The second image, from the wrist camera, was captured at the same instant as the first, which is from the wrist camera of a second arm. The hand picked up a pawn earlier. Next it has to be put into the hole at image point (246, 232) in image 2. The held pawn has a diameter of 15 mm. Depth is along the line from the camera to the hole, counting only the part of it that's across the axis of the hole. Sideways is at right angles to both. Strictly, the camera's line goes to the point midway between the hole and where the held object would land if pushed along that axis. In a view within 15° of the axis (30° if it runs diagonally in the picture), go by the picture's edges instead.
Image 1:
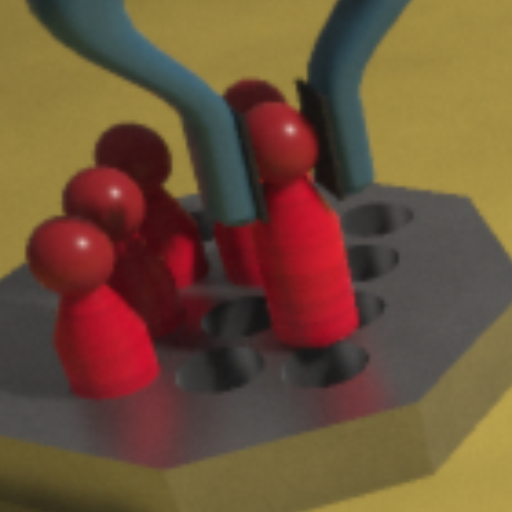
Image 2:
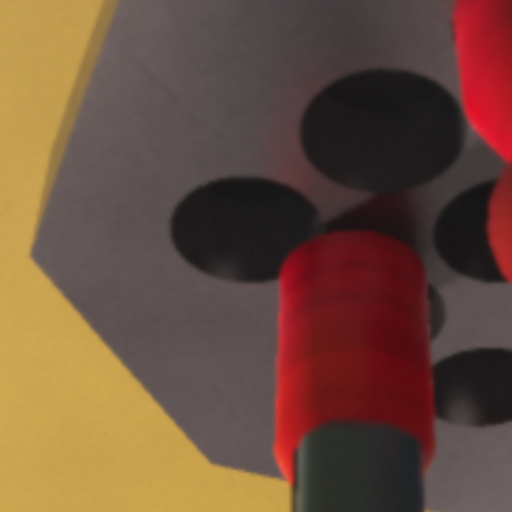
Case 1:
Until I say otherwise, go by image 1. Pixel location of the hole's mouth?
[325, 364]
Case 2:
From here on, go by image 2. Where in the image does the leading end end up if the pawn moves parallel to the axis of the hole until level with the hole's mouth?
[353, 270]
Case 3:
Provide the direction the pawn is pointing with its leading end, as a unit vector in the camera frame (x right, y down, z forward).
[0.00, -0.83, 0.56]
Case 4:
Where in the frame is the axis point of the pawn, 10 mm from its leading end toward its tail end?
[354, 355]
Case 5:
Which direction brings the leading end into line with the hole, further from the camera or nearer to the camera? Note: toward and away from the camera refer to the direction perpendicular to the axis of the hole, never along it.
nearer
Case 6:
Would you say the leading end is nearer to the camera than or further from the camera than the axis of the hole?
further
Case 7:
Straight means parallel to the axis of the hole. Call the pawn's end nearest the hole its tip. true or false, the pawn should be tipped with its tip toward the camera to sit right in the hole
false
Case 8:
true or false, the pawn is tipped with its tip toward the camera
true
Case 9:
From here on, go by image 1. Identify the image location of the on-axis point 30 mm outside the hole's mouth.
[284, 211]
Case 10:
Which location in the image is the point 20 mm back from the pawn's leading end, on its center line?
[295, 228]
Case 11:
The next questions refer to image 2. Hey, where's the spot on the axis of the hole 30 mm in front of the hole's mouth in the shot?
[234, 491]
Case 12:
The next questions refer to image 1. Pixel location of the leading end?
[317, 327]
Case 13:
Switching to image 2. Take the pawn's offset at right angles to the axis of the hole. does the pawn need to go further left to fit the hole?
yes
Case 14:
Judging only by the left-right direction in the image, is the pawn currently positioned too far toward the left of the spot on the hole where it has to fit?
No
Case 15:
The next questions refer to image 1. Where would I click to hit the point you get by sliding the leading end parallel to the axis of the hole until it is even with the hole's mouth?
[317, 331]
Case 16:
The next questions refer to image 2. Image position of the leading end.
[353, 276]
